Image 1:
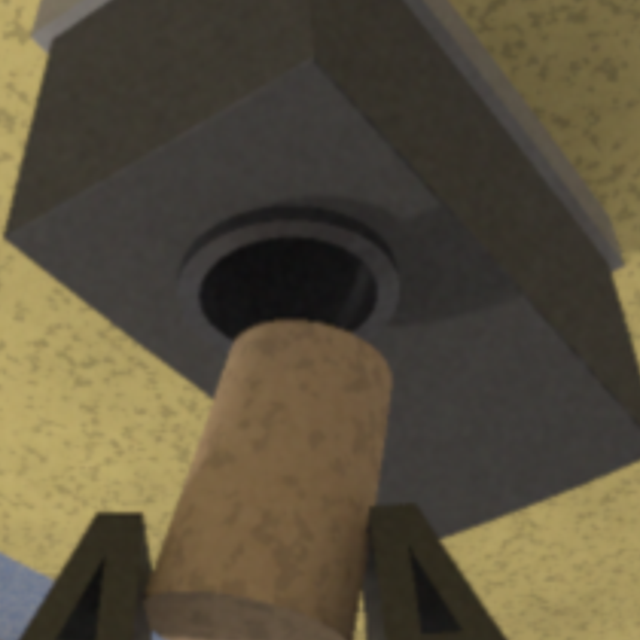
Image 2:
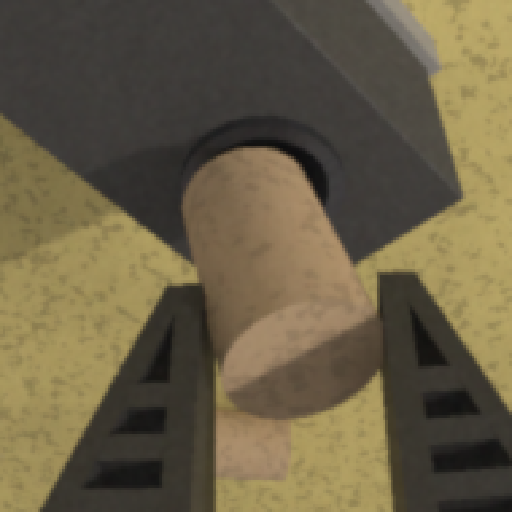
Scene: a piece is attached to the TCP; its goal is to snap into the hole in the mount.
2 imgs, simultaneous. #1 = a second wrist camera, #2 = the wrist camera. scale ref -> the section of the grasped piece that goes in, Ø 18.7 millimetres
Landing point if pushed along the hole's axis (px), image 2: (244, 169)
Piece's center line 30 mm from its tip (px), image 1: (246, 628)
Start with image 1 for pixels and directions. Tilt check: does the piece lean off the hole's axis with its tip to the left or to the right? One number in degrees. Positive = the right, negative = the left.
12
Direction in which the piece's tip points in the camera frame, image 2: [-0.27, -0.59, 0.76]
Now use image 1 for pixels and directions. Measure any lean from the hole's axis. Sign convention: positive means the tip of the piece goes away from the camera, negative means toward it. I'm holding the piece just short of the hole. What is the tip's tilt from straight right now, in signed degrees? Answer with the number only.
-2
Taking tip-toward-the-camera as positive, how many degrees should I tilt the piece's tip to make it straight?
-2 degrees
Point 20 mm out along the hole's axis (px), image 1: (291, 454)
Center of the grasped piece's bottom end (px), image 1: (310, 371)
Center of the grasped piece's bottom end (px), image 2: (245, 200)
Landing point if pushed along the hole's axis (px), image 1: (308, 322)
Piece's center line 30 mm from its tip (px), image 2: (304, 357)
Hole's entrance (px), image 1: (288, 298)
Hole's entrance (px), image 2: (262, 191)
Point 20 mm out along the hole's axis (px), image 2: (267, 291)
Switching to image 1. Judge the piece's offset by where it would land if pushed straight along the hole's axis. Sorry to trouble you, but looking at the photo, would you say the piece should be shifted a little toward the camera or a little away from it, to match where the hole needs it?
toward
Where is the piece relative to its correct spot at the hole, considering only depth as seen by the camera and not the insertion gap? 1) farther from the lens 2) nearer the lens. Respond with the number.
1
